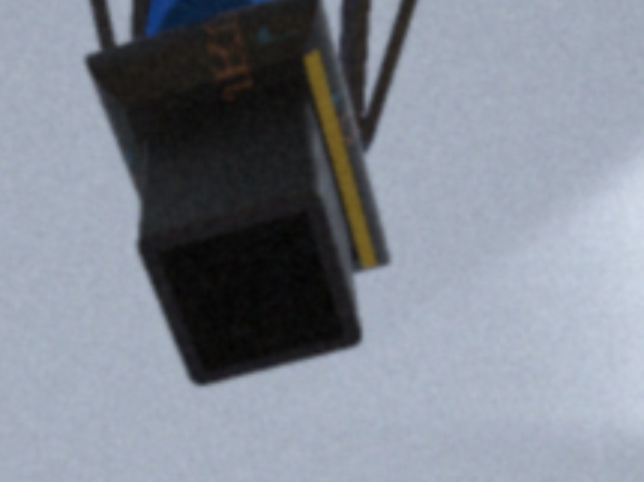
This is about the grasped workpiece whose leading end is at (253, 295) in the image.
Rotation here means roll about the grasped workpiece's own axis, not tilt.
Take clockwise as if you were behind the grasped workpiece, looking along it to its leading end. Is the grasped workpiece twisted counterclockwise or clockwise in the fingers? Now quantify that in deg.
19.0° clockwise

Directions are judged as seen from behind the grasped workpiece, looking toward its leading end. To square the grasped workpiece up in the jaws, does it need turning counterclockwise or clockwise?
counterclockwise

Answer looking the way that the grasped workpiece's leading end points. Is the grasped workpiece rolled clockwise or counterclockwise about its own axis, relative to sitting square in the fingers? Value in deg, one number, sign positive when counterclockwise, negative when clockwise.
-19.0
